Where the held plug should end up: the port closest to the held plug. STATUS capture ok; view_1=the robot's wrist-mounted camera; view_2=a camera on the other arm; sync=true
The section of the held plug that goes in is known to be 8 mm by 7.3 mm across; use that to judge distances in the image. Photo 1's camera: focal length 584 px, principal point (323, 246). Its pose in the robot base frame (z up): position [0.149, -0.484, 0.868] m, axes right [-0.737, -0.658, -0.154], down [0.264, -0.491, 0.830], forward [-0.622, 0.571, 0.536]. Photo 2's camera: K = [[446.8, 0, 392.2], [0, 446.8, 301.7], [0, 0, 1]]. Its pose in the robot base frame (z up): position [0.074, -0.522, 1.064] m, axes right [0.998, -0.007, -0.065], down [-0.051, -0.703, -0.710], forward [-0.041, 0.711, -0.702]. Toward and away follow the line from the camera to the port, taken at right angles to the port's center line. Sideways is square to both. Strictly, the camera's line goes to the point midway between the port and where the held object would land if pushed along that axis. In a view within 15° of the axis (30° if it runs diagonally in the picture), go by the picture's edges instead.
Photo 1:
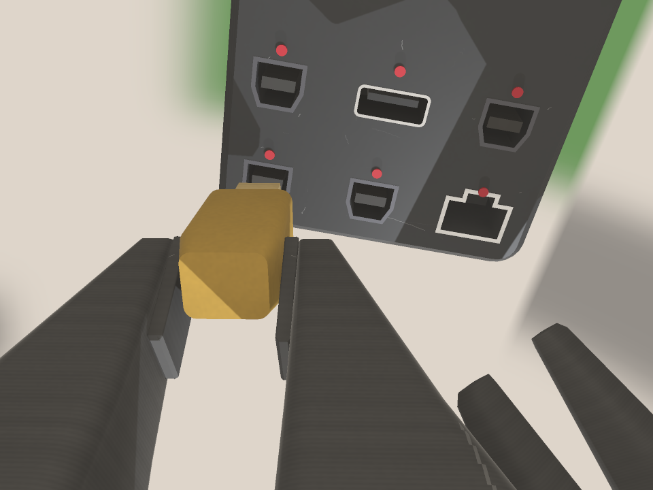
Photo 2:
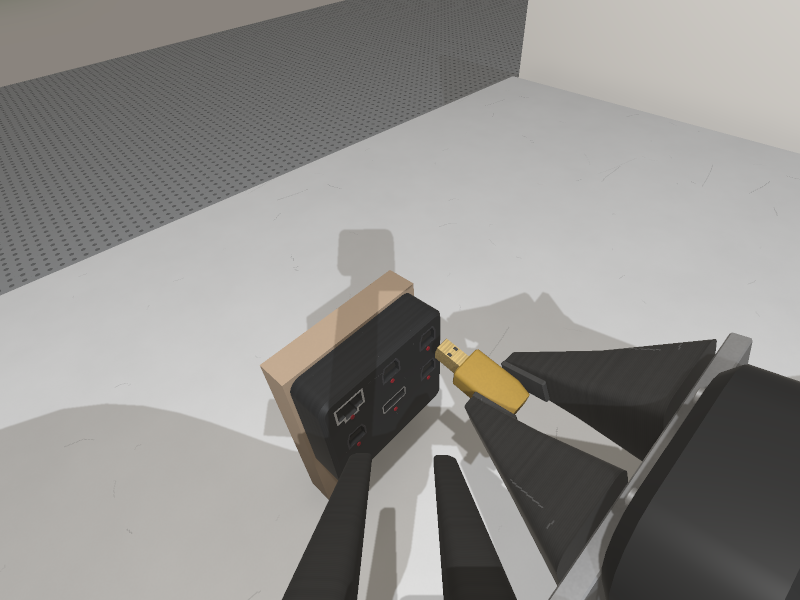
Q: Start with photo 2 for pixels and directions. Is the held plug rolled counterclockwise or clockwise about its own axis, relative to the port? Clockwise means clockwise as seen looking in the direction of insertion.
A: counterclockwise
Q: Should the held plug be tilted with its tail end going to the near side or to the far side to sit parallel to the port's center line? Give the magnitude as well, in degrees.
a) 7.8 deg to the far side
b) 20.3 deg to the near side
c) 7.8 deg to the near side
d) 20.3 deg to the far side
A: c
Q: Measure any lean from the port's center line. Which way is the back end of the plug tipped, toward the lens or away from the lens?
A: Away from the lens
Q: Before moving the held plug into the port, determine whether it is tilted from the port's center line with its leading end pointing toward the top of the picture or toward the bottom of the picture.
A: up
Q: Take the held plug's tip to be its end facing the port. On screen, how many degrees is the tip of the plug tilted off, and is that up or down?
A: 6.1°, up
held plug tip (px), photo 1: (260, 200)
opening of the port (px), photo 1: (266, 183)
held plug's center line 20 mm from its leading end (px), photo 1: (244, 238)
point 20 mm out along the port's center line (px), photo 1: (248, 233)
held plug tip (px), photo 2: (441, 346)
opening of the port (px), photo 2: (427, 337)
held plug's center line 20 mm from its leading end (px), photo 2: (480, 378)
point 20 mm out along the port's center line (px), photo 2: (466, 363)
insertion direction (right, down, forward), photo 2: [-0.72, -0.45, 0.52]
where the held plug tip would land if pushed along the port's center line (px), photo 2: (427, 337)
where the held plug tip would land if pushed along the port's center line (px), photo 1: (266, 184)
